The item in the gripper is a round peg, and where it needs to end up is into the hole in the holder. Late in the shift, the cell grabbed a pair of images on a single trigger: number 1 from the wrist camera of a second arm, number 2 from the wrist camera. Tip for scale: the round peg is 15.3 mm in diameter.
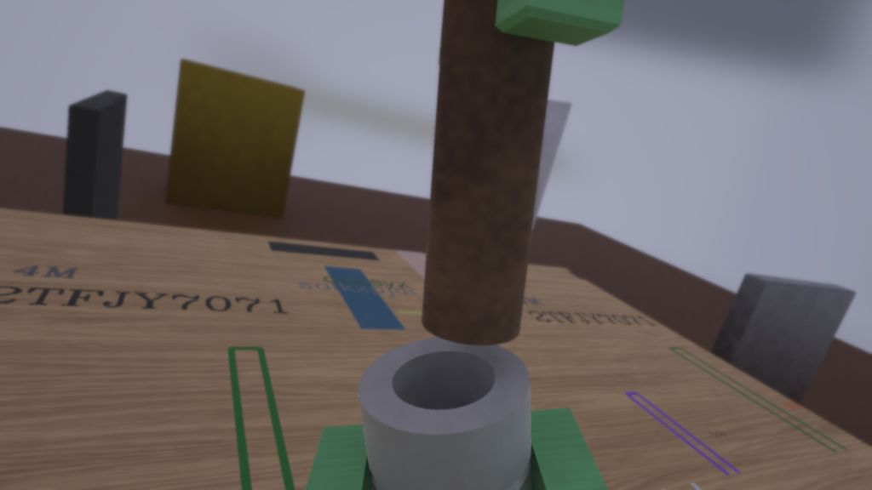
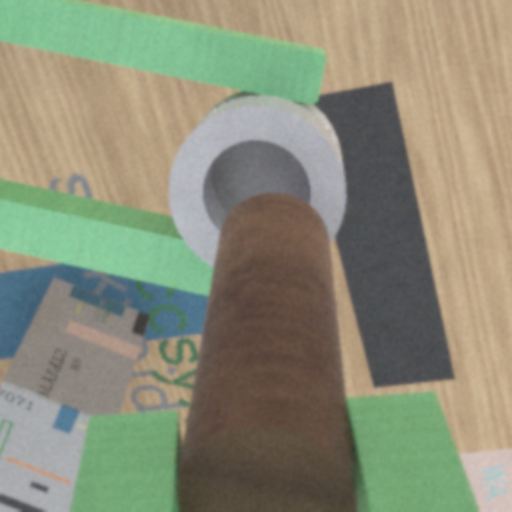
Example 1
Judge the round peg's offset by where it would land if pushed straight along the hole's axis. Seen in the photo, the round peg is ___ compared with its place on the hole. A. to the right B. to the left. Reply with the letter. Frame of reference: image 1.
A
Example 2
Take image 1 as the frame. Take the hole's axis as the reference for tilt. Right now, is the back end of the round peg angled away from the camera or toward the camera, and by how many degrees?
Away from the camera, 4 degrees
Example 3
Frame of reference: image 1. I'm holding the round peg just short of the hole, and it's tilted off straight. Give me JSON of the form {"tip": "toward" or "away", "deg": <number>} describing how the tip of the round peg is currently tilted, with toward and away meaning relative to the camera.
{"tip": "toward", "deg": 4}
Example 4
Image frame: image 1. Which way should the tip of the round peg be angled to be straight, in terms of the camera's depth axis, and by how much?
Away from the camera, 4°
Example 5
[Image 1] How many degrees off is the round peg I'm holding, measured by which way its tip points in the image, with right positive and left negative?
-8°
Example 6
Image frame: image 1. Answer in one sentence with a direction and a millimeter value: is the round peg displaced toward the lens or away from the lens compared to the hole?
It is displaced 4.1 mm away from the lens.
